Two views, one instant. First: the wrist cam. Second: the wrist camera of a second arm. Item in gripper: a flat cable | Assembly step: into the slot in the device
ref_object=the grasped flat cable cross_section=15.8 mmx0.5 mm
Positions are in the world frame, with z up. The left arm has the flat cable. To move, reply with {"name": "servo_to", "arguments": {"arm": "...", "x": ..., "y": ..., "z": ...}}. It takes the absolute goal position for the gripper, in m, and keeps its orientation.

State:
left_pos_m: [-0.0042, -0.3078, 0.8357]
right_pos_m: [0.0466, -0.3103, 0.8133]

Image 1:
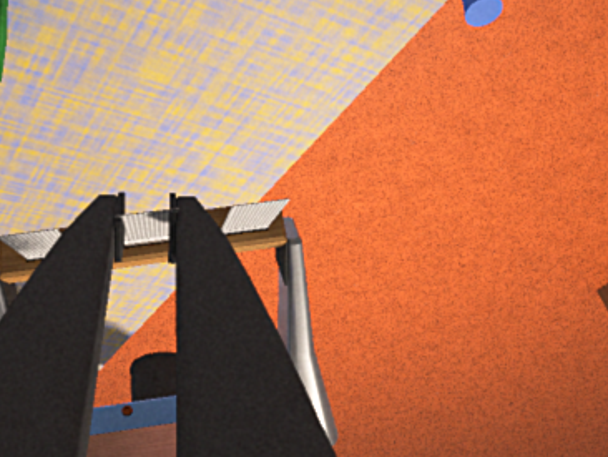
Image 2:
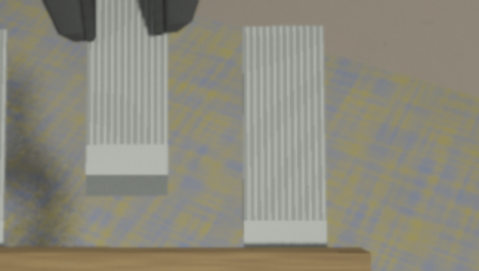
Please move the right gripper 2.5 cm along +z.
{"name": "servo_to", "arguments": {"arm": "right", "x": 0.0466, "y": -0.3103, "z": 0.8383}}
